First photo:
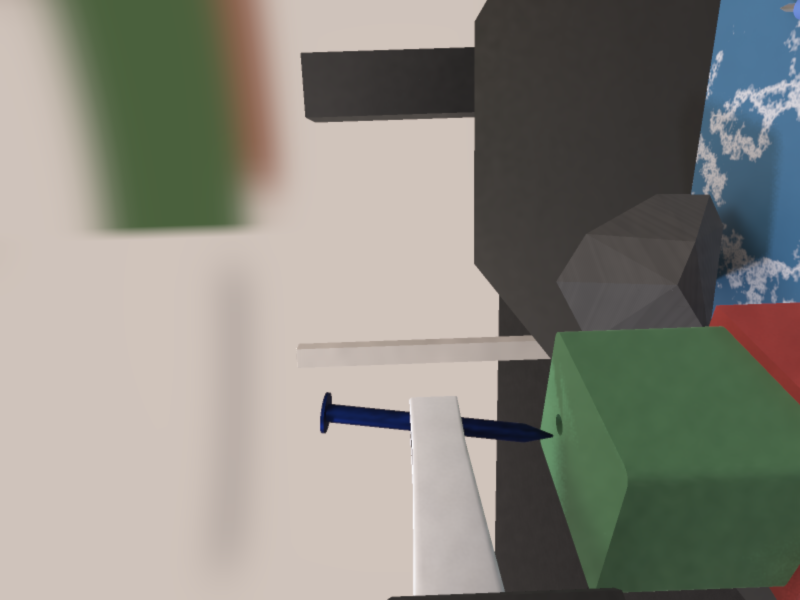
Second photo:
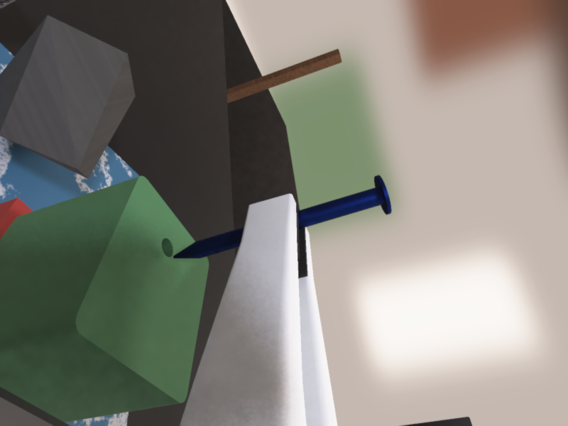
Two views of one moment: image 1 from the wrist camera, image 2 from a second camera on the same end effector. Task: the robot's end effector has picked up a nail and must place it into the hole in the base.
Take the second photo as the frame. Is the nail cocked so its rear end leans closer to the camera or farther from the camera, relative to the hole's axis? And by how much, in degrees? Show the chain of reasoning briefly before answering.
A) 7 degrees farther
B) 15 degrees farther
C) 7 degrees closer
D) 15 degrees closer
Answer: If it were straight, the nail would be seen about 60° from end-on
It's seen about 67° from end-on
Its rear end leans 67 - 60 = 7° farther from the camera, so its tip points closer to the camera
So: A

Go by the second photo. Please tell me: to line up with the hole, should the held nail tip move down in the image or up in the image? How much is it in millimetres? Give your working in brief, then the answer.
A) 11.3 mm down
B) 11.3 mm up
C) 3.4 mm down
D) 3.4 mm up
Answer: Tip at [173, 257], hole at [167, 247]
Gap along the axis ≈ 3.1 mm
Pushed straight in, it lands at [164, 259]
Its miss has a component of 10.9 px down in the image
Scale that way ≈ 3.2 px/mm
Offset = 10.9 / 3.2 = 3.4 mm
So: D

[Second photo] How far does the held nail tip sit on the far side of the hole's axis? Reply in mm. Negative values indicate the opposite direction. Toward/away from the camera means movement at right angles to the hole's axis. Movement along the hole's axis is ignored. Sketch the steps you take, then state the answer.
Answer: The second photo: tip at [173, 257], hole at [167, 247]
The first photo: tip at [552, 435], hole at [559, 424]
Let g be the gap along the axis, d the offset away from the second photo's camera, and s the offset downward in the second photo
s ≈ 3.4 mm
In the second photo it looks 1.1 mm out along the axis: 0.86 g + 0.51 d - 0.01 s = 1.1
In the first photo it looks 3.1 mm across the axis (down is positive): -1.0 d - 0.03 s = 3.1
Solving: g = 3.2 mm, d = -3.2 mm
So: -3.2

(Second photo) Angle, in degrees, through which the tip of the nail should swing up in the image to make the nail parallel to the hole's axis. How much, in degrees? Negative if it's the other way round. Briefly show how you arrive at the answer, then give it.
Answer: Tip at [173, 257]
50 mm back along its center line: [331, 210]
If it were straight, that would be at [331, 214]
The difference has a component of 4.5 px up in the image
At about 3.49 px/mm, that's 4.5 / 3.49 = 1.3 mm
Its rear end leans asin(1.3 / 50) = 1° that way, so its tip points down in the image
So: 1

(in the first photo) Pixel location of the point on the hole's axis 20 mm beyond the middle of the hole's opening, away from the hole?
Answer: [491, 427]

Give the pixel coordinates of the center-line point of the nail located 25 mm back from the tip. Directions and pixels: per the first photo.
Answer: [465, 426]

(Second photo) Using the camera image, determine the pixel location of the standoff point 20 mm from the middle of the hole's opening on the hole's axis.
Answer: [224, 231]

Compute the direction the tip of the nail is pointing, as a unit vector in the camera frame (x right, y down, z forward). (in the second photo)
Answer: [-0.95, 0.29, 0.08]

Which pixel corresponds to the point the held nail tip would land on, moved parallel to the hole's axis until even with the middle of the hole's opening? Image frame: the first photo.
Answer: [563, 435]
